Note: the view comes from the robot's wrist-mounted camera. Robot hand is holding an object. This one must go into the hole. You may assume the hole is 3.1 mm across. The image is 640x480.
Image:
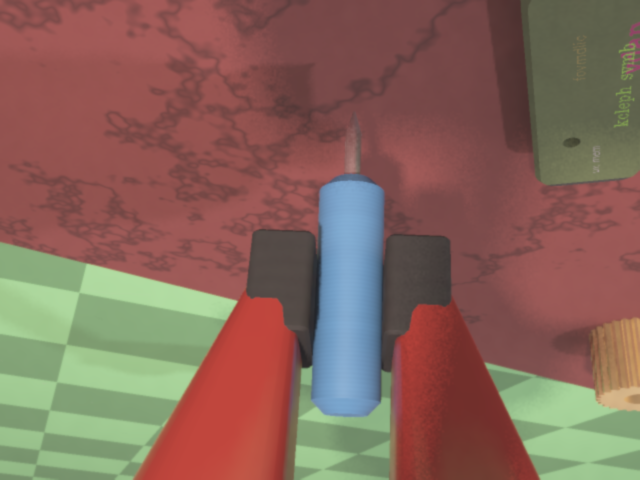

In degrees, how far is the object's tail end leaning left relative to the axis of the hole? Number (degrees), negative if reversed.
1

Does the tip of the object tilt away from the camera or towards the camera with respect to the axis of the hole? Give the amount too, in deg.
towards, 10°

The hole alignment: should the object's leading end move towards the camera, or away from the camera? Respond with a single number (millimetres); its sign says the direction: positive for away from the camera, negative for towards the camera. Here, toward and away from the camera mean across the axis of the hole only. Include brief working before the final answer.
Tip at [354, 111], hole at [571, 142]
Gap along the axis ≈ 2.7 mm
Pushed straight in, it lands at [354, 98]
Its miss has a component of 57.0 px towards the camera
Scale that way ≈ 3.38 px/mm
Offset = 57.0 / 3.38 = 16.9 mm
Answer: 16.9

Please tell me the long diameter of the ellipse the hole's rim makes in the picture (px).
18 px

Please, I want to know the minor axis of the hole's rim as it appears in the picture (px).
10 px

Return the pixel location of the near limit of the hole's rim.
[572, 137]

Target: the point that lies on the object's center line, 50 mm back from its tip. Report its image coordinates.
[345, 414]

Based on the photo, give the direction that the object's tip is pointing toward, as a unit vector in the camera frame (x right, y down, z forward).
[0.04, -0.95, 0.30]

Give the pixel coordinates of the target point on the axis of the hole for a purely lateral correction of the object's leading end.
[572, 155]

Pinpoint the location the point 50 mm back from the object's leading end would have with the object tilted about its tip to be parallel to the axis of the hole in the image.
[340, 403]
